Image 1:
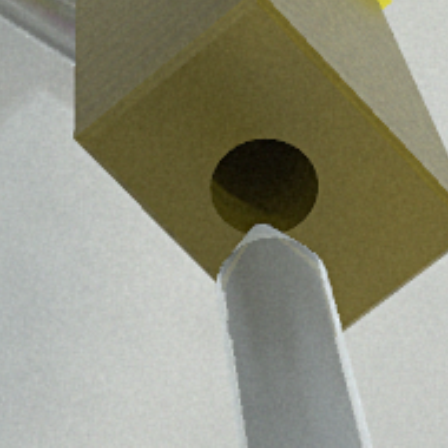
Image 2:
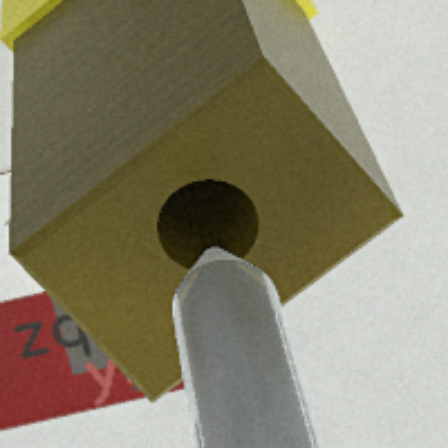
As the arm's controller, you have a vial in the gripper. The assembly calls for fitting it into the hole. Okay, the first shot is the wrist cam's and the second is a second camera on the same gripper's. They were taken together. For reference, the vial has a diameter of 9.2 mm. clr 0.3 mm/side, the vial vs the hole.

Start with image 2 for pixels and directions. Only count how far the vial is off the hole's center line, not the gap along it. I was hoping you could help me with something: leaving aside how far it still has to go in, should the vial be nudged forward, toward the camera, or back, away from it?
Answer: back

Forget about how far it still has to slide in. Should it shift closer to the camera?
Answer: No

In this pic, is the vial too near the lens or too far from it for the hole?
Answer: Too near
